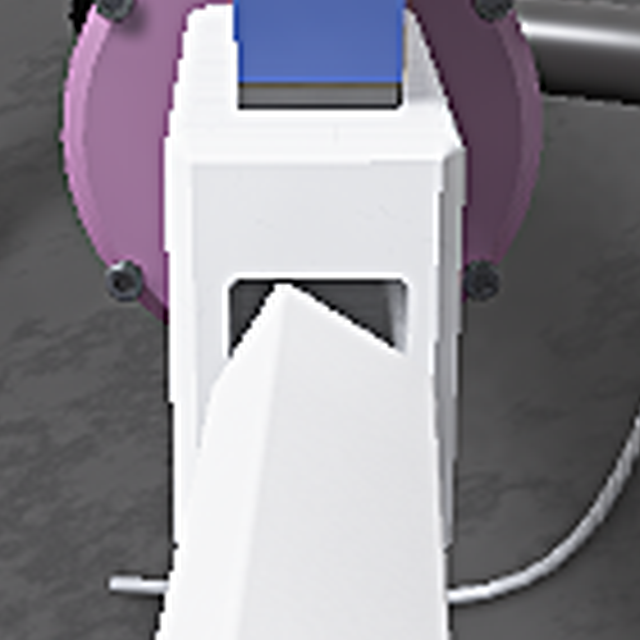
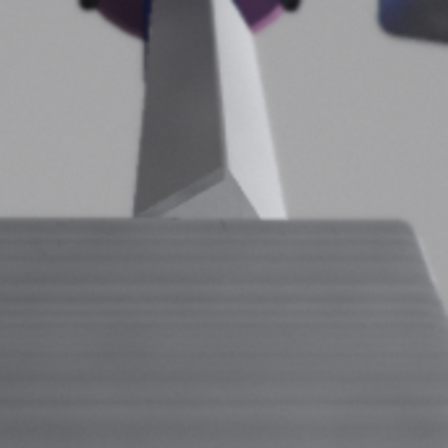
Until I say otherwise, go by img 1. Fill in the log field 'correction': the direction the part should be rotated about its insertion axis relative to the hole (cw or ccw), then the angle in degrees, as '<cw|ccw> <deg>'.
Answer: ccw 32
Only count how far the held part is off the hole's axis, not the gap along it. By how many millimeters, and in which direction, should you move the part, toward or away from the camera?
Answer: 1.6 mm away from the camera
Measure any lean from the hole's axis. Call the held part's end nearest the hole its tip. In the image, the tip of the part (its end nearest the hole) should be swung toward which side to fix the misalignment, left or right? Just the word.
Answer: left
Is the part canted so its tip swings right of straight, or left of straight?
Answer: Right
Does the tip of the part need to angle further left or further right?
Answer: Further left
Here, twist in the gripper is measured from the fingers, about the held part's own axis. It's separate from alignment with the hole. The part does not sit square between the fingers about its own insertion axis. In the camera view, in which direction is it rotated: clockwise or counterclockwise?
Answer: Clockwise
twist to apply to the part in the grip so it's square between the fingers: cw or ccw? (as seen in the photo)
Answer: ccw
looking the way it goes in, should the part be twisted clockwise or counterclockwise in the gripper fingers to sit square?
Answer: counterclockwise
